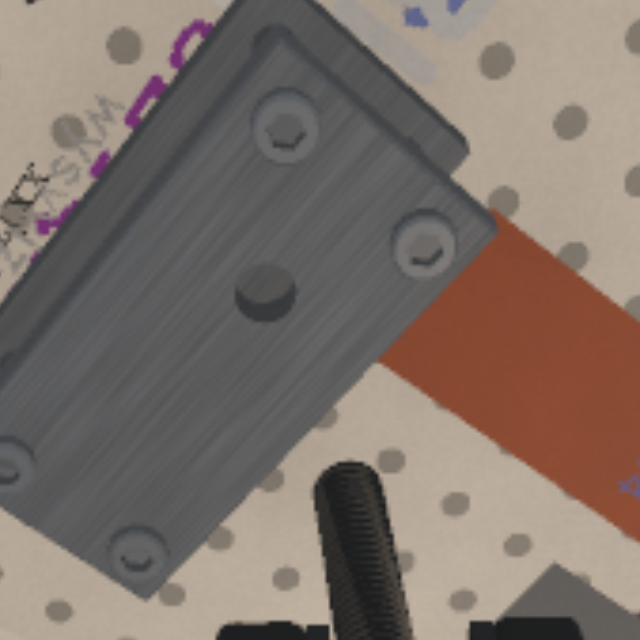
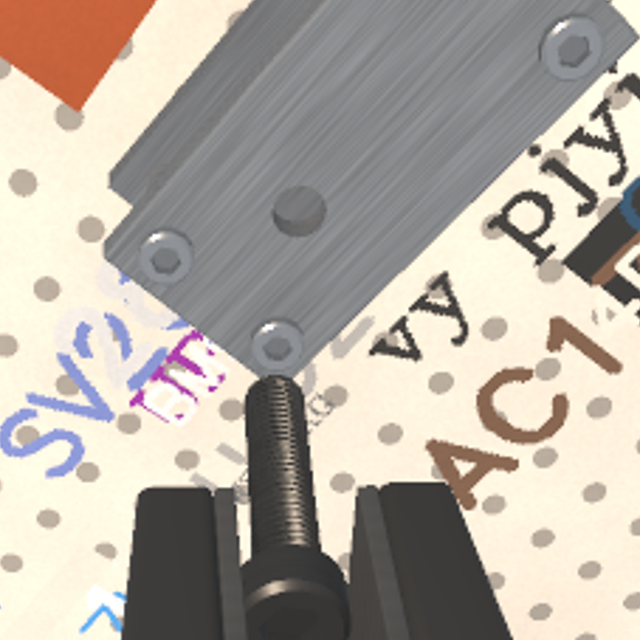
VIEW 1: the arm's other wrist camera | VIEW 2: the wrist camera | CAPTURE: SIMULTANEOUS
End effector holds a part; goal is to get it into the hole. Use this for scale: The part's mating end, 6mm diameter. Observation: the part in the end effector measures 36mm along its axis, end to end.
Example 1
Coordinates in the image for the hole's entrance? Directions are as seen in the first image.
(265, 293)
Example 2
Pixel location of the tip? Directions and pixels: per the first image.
(347, 489)
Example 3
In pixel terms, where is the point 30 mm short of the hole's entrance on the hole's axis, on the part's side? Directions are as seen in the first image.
(279, 443)
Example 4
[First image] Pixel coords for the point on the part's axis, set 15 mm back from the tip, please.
(366, 596)
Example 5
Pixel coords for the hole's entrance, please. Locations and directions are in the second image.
(299, 211)
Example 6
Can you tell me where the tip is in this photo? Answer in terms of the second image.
(274, 399)
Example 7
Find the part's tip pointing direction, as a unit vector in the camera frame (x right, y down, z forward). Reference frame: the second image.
[0.02, -0.64, 0.77]
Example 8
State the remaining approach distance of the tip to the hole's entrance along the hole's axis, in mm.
40.3 mm
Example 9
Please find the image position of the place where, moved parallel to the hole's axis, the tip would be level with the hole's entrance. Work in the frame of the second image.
(254, 223)
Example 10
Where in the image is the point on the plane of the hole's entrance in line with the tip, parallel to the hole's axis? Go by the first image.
(316, 278)
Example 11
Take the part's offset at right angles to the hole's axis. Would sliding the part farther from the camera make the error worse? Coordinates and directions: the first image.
No
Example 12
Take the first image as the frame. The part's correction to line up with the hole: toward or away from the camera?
Away
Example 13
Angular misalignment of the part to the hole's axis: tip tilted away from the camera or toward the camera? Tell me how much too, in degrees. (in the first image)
toward, 1°
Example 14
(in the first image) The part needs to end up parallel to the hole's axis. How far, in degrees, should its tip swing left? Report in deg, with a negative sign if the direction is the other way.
-1
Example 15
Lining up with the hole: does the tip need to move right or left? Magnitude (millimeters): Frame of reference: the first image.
left, 5.4 mm
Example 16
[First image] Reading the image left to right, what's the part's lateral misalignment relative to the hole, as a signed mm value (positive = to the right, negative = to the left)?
+5.4 mm
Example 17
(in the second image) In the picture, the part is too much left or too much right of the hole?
Too much left
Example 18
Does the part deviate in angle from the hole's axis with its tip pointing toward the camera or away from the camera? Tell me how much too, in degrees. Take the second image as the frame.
away, 1°
